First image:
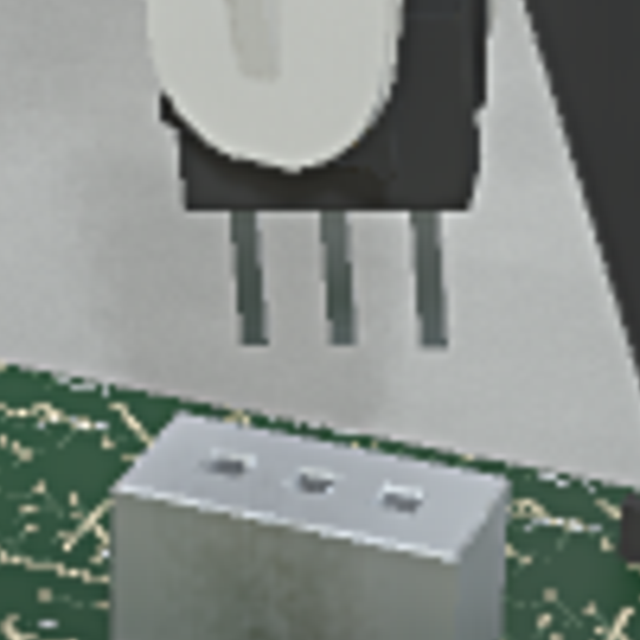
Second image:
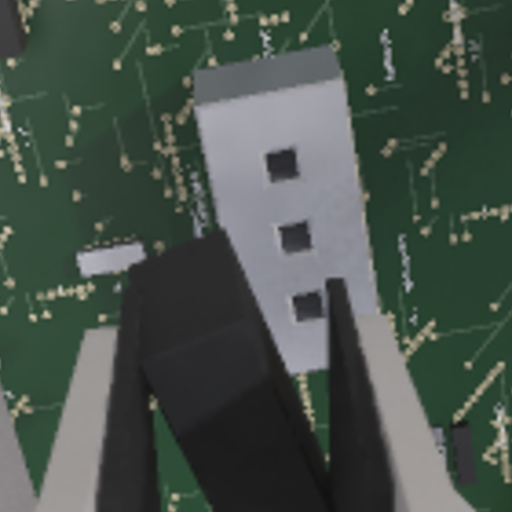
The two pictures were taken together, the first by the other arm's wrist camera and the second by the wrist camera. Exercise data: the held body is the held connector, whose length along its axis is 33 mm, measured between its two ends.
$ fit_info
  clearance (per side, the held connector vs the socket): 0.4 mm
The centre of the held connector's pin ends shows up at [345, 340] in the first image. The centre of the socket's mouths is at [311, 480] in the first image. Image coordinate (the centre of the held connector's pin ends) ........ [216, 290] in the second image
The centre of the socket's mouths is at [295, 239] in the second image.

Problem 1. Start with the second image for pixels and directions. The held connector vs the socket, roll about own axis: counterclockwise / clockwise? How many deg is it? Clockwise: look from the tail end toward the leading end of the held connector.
counterclockwise, 11°
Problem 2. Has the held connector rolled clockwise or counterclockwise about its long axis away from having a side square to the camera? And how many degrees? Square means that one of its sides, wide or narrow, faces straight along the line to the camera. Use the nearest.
counterclockwise, 12°
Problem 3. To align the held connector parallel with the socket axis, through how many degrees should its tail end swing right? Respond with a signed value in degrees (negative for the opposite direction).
-4
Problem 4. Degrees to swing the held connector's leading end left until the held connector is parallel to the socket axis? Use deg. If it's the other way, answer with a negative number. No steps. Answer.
-4
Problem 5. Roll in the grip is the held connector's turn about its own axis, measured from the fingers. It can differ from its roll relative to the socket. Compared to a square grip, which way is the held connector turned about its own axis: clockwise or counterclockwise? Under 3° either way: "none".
counterclockwise
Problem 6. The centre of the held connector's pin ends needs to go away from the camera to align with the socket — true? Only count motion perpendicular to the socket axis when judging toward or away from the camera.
no
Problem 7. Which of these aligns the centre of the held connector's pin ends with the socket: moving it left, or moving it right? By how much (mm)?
right, 9 mm
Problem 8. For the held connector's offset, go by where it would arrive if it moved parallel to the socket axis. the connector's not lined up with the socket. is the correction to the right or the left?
to the right
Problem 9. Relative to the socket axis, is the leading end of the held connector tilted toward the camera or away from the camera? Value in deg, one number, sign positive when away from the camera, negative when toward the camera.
-4
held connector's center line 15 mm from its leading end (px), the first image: [333, 186]
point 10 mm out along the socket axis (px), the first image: [314, 376]
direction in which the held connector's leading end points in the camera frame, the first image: [0.09, 0.94, 0.32]
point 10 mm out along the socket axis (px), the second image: [301, 274]
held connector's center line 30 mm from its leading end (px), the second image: [247, 450]
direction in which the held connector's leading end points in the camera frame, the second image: [-0.13, -0.55, 0.82]
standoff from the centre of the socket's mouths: 10 mm
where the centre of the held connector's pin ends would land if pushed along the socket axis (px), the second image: [215, 256]
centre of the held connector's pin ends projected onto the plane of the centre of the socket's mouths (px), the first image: [342, 437]
